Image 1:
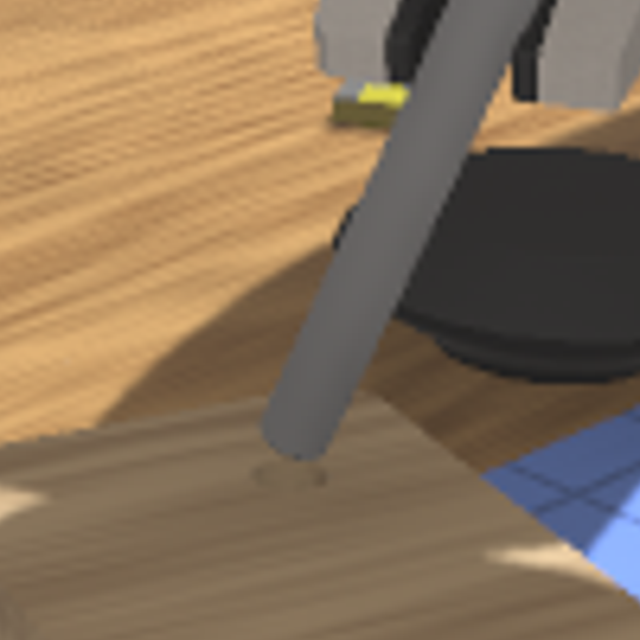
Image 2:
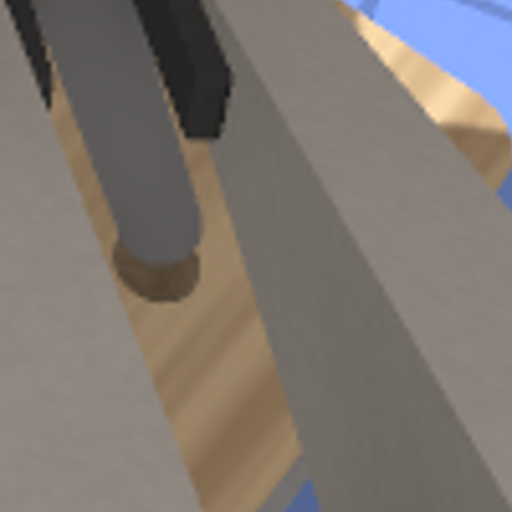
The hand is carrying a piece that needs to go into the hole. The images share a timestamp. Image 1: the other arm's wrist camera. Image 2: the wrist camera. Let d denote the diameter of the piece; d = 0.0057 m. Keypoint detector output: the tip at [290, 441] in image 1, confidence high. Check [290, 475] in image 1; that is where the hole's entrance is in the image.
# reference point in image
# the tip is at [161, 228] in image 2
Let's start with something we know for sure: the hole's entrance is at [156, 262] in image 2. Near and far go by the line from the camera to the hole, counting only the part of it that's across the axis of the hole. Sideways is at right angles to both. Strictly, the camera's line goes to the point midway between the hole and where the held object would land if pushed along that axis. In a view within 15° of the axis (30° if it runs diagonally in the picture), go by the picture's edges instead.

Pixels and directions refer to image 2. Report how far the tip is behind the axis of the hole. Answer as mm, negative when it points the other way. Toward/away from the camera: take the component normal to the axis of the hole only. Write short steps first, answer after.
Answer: Image 2: tip at [161, 228], hole at [156, 262]
Image 1: tip at [290, 441], hole at [290, 475]
Let g be the gap along the axis, d the offset away from image 2's camera, and s the offset to the right in image 2
s ≈ -0.8 mm
In image 2 it looks 2.2 mm out along the axis: 0.47 g + 0.89 d = 2.2
In image 1 it looks 2.6 mm out along the axis: 0.9 g - 0.27 d + 0.34 s = 2.6
Solving: g = 3.4 mm, d = 0.7 mm
So: +0.7
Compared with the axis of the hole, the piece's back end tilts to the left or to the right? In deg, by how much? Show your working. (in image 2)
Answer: Tip at [161, 228]
20 mm back along its center line: [114, 92]
If it were straight, that would be at [236, 90]
The difference has a component of 105.1 px to the left
At about 17.23 px/mm, that's 105.1 / 17.23 = 6.1 mm
Its back end leans asin(6.1 / 20) = 18° that way, so its tip points to the right
So: left, 18 degrees
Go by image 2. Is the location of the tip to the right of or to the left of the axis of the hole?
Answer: left
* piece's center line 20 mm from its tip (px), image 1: [388, 228]
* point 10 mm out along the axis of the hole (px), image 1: [294, 358]
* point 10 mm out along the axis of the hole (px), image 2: [190, 200]
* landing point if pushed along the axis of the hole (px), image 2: [150, 248]
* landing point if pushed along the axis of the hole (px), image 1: [289, 480]
